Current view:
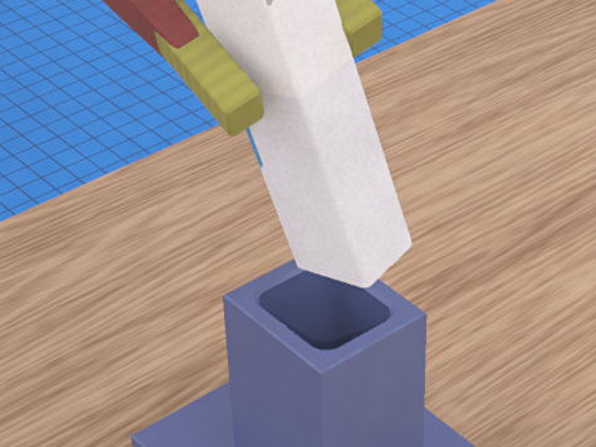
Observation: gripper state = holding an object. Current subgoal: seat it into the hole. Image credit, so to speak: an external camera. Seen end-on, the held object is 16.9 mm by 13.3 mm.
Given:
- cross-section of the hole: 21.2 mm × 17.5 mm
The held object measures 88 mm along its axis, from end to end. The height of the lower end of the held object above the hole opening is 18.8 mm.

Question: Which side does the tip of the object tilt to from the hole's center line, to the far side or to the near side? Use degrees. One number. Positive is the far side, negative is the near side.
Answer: -1

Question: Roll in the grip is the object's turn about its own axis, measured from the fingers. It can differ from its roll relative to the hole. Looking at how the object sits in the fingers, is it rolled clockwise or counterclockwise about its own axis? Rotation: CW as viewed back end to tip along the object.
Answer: counterclockwise

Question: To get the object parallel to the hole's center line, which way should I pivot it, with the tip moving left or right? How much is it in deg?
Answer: 15° left

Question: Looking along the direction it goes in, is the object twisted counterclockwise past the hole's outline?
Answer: Yes.

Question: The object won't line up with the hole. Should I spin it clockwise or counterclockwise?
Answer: Spin it 10° clockwise.

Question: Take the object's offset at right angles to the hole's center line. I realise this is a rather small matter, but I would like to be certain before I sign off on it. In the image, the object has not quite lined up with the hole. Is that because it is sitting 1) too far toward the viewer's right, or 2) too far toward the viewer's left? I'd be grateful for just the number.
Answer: 1

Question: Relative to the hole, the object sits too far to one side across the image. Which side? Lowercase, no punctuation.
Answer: right

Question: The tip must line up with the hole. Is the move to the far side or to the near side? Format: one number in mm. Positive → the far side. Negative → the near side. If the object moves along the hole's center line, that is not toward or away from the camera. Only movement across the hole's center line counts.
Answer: +9.8
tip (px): [354, 254]
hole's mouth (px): [324, 303]
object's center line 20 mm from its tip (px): [321, 160]
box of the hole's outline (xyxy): [250, 257, 398, 352]
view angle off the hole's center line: 50°
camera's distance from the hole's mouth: 28.6 cm
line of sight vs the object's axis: 55°
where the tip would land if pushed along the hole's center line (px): [355, 337]
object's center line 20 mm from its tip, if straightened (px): [353, 158]
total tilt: 15°
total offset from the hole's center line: 11.2 mm
